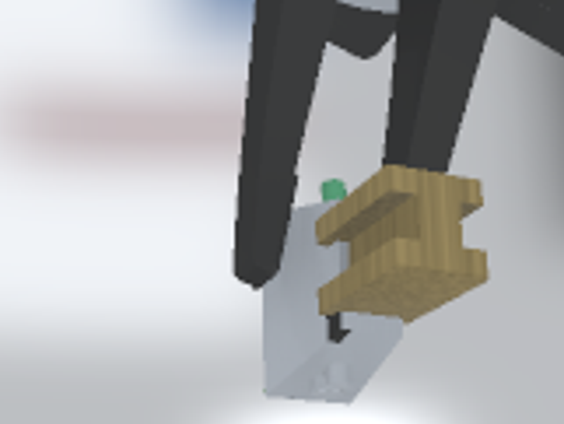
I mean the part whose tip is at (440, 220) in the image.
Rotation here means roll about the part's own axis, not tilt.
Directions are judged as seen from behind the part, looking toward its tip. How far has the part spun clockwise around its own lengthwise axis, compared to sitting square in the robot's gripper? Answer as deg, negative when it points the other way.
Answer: 16.5
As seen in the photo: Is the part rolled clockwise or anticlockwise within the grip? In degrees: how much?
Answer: anticlockwise, 16.5°
